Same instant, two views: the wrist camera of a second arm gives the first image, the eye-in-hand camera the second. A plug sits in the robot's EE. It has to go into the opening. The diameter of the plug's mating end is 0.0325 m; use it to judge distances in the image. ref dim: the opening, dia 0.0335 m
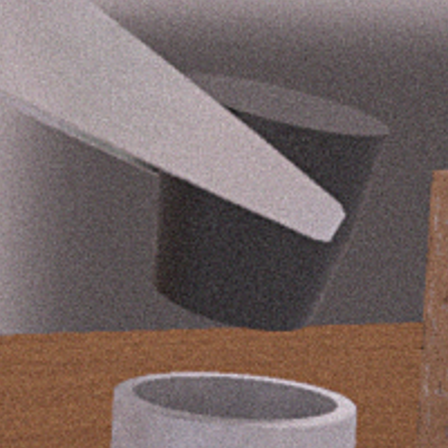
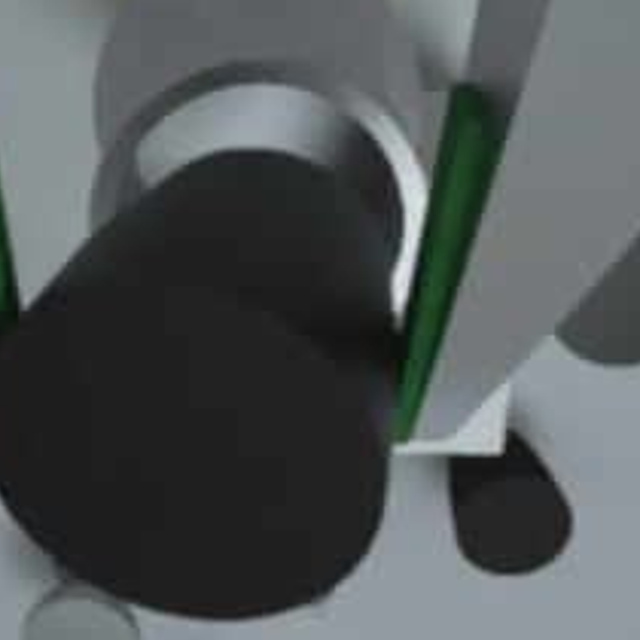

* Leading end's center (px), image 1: [231, 297]
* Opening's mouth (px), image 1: [234, 396]
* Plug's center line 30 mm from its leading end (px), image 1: [276, 122]
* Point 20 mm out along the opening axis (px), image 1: [241, 274]
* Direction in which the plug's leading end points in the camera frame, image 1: [-0.22, 0.95, 0.23]
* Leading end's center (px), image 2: [260, 267]
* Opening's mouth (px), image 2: [258, 229]
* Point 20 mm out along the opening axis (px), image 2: [260, 295]
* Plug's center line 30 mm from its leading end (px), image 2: [183, 442]
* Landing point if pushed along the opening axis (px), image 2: [259, 217]
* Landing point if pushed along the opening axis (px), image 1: [225, 395]

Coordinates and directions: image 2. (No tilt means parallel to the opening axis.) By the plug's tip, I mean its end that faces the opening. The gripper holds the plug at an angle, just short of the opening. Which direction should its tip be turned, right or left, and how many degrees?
Left, 13 degrees

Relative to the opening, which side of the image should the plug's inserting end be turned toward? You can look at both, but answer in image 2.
Left

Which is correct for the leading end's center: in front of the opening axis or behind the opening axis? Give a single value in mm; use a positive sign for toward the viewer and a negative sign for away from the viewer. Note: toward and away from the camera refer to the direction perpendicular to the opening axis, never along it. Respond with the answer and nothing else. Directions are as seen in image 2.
+1.5

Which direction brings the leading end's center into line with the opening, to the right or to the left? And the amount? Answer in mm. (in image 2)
Left, 0.1 mm

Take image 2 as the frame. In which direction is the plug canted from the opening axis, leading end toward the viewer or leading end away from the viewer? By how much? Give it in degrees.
Toward, 8°

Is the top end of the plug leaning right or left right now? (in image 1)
Right
